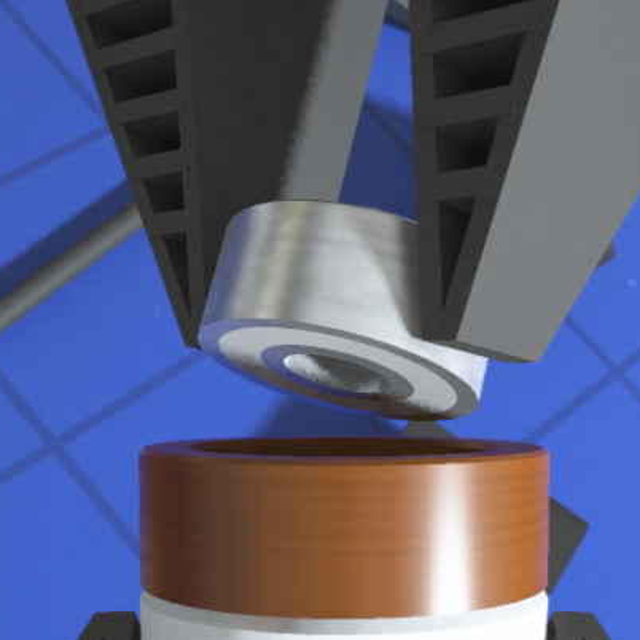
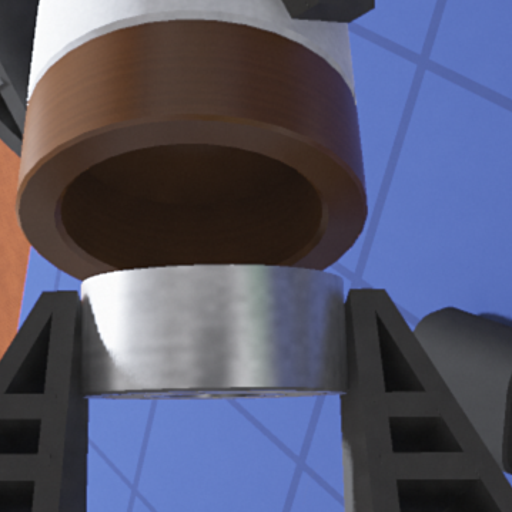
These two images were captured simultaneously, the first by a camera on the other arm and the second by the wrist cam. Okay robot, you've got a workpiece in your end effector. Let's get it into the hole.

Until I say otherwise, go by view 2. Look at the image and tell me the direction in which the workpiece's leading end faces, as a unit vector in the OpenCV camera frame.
[-0.01, -0.96, 0.27]

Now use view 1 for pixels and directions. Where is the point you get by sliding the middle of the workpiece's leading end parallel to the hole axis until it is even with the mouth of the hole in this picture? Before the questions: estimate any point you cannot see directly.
[337, 444]

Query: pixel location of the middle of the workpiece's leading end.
[337, 374]

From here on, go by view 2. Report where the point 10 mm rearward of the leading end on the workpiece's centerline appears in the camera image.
[214, 387]

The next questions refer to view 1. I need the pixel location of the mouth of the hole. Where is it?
[343, 445]

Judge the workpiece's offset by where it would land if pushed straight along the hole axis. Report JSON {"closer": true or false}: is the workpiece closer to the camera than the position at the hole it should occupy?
{"closer": false}

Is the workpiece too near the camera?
No

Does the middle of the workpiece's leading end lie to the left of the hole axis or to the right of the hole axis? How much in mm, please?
Left, 1 mm

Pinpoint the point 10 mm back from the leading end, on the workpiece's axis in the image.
[362, 271]

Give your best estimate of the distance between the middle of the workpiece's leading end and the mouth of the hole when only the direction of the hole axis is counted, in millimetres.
6 mm

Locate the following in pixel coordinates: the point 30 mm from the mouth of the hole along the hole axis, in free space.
[343, 99]

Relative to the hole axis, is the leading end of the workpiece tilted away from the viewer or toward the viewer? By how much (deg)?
Toward, 16.1°

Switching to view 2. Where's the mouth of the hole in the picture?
[191, 223]

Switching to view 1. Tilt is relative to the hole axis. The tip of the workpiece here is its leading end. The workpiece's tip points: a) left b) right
a

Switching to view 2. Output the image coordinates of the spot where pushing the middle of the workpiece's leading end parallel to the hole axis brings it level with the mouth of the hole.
[211, 230]

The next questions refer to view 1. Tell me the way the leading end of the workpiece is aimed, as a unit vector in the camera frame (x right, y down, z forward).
[-0.23, 0.95, -0.21]

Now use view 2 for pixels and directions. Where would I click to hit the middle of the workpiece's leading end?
[212, 284]

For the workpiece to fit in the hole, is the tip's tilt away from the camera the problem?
No

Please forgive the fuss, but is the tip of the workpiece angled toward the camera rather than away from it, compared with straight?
Yes
